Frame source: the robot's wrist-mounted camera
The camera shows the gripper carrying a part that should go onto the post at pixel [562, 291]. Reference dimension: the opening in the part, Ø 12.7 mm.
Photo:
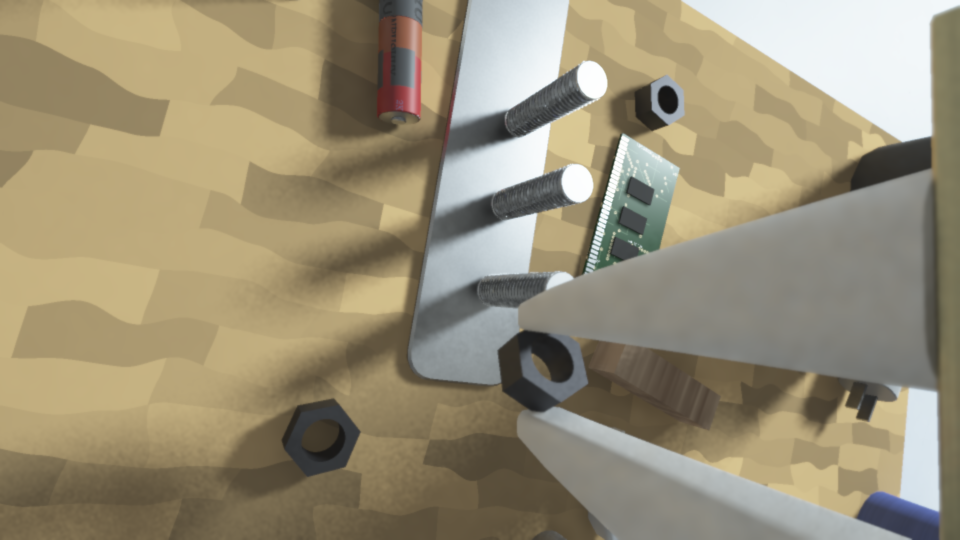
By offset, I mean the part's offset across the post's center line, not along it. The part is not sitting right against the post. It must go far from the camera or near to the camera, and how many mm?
Far from the camera, by 11.1 mm.
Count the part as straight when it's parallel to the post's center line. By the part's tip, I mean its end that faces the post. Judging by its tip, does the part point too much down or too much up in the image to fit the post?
down
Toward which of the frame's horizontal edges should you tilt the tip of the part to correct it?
Toward the top edge
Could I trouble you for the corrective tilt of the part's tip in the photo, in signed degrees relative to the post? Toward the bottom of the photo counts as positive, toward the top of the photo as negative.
-31°
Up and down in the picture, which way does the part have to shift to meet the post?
Up
